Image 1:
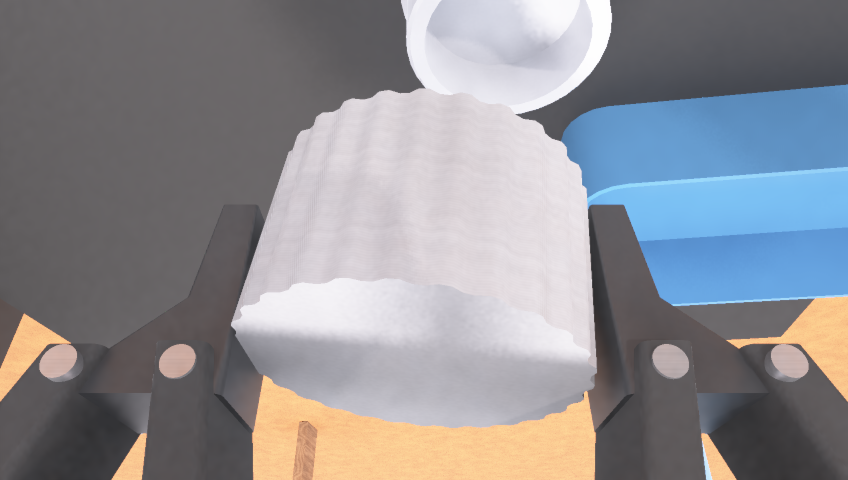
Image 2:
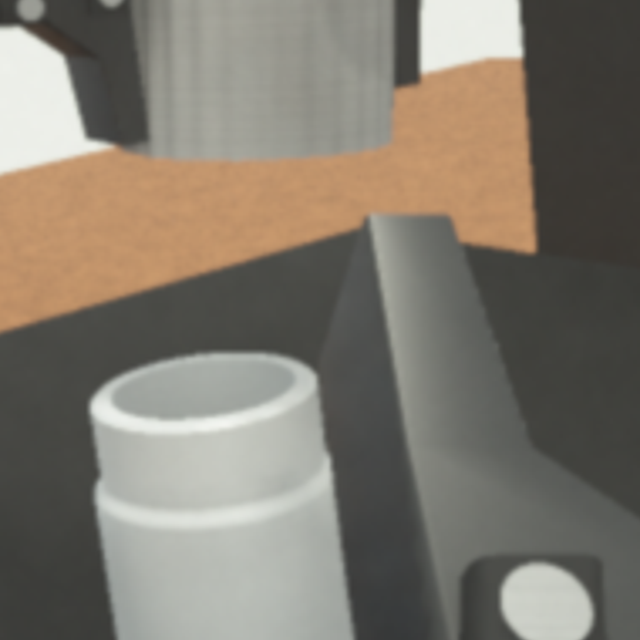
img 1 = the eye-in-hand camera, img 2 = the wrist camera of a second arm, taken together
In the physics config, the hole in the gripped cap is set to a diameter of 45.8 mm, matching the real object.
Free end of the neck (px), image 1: x=507, y=44
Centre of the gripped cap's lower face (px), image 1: x=432, y=204
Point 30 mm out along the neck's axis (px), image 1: x=520, y=144
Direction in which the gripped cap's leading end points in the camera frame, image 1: [0.11, -0.82, 0.56]
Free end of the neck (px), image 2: x=202, y=387
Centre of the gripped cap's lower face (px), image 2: x=254, y=143
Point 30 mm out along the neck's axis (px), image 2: x=182, y=240
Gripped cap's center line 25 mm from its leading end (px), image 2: x=252, y=10
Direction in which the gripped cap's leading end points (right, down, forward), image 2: [0.04, 0.97, 0.22]
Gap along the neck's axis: 45.7 mm
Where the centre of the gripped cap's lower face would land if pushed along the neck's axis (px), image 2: x=281, y=369
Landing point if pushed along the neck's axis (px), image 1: x=431, y=37
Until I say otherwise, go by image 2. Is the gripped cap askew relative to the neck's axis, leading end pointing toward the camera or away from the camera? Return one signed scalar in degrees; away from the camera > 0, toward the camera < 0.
-2
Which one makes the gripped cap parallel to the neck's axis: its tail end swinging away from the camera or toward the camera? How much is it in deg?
Toward, 2°
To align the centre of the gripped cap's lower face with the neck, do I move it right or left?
Left
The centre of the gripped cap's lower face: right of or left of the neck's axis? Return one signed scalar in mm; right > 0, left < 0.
15.8
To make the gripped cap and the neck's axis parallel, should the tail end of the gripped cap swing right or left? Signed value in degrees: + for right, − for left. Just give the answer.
-6
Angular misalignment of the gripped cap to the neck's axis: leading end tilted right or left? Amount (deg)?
Left, 6°
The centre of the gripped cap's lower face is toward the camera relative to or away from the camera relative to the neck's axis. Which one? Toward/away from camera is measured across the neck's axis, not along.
Away
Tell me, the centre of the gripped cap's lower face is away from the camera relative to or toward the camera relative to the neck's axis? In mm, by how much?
Away, 5.9 mm
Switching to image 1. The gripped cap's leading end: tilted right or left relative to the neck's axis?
Right
